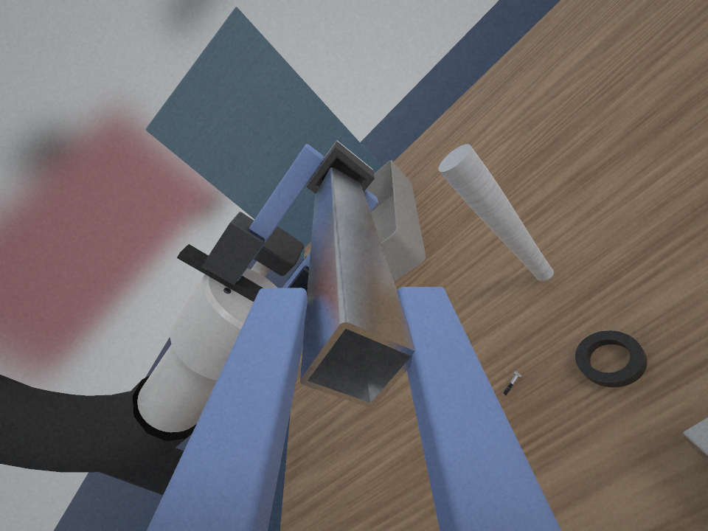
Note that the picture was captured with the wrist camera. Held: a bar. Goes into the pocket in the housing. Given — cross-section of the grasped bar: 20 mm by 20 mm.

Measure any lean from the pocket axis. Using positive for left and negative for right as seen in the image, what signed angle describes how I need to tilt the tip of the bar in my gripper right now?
-4°
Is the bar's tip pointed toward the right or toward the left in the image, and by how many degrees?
Toward the left, 4°
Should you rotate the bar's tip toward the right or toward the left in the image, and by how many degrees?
Toward the right, 4°
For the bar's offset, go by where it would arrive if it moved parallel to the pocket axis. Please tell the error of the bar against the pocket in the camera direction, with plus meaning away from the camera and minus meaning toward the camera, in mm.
+2 mm
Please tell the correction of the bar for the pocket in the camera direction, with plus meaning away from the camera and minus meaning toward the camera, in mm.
-2 mm
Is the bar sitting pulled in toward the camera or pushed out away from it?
Pushed out away from the camera, 2 mm.
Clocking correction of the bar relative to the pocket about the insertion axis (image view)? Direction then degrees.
CW 7 deg
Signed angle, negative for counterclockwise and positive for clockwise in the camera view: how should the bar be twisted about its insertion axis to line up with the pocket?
7°
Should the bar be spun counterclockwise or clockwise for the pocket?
Clockwise
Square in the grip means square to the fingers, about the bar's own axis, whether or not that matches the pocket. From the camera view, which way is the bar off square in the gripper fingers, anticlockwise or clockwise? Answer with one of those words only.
clockwise
